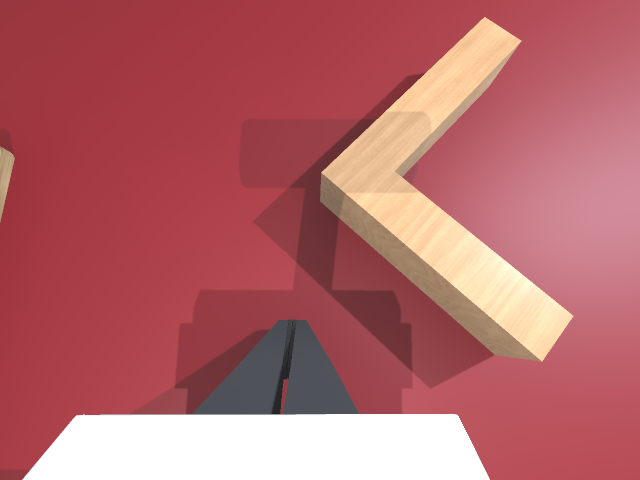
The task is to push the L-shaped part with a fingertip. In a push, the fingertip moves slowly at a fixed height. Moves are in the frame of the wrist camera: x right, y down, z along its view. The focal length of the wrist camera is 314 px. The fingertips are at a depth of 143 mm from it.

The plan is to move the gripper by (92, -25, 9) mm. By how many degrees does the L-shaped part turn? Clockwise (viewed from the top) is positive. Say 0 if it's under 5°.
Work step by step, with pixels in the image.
The push goes from (292, 325) to (484, 267).
In the image, it goes mostly right.
The center of mass is at (429, 178). Projected to the push's height, it's at (423, 185).
The push's line passes below the center of mass.
Pushing right, below the center of mass, turns it counterclockwise.
Answer: -23
